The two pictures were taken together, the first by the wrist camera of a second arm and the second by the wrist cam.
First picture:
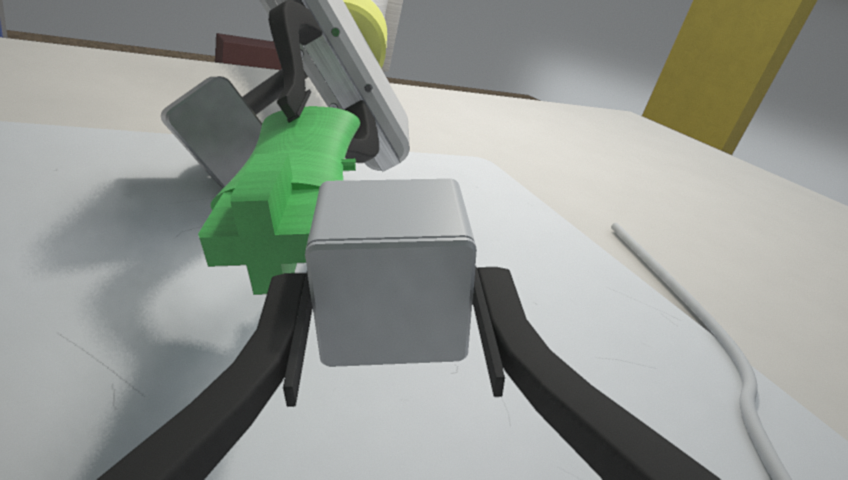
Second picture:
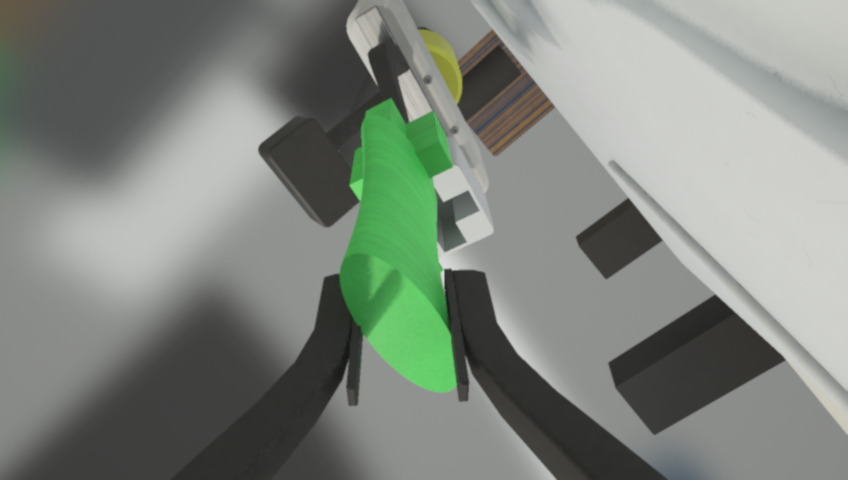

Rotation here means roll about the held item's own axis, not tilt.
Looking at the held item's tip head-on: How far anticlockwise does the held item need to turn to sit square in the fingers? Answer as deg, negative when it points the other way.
27
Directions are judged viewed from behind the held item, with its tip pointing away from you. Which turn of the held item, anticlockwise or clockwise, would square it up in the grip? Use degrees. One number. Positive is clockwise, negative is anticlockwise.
27
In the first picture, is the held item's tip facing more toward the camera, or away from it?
toward
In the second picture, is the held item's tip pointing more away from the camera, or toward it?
away
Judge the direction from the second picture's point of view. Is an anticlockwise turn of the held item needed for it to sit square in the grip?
no
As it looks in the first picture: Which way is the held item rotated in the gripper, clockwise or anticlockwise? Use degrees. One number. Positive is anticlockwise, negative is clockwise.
-27
